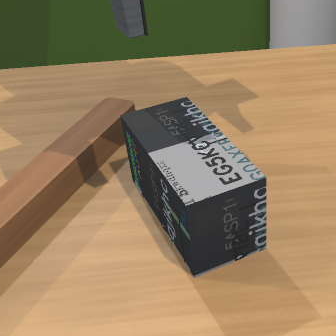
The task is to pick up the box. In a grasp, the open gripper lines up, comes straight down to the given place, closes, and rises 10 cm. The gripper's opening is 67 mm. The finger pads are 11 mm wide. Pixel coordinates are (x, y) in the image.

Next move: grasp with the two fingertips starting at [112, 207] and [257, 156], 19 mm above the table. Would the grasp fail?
No
